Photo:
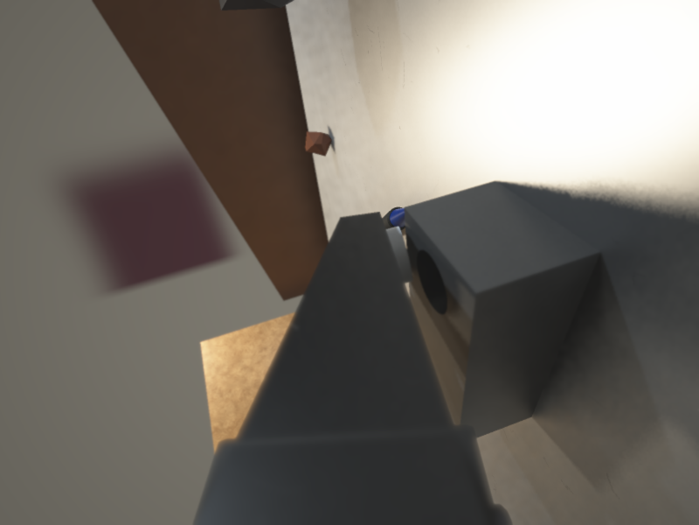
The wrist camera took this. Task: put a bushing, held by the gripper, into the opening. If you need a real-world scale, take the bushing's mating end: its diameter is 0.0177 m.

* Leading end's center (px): (405, 253)
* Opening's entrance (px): (430, 282)
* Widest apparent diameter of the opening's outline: 68 px
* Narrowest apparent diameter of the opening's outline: 22 px
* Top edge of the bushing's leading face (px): (397, 226)
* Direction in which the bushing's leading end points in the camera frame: [0.97, -0.25, -0.08]
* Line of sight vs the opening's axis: 72°
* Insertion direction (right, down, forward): [0.95, -0.29, 0.11]
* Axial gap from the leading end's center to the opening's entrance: 1.9 mm
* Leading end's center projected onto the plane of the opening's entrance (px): (410, 252)
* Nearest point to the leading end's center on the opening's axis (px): (424, 284)
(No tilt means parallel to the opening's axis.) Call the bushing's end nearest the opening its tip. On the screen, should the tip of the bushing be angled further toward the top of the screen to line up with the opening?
Yes
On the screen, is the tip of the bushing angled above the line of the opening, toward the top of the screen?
No
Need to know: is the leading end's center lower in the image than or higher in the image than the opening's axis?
Higher
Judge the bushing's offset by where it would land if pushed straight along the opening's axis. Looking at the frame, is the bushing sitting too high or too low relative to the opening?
Too high
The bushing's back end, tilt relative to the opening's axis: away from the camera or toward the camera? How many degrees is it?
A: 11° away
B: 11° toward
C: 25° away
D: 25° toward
A
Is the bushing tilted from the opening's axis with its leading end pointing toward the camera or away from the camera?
Toward
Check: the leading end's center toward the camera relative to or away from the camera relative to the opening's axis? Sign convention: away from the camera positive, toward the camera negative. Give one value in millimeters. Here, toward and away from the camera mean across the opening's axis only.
9.7
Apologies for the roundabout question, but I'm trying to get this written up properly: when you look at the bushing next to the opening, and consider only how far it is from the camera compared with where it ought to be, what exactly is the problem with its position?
It's too far from the camera
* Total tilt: 11°
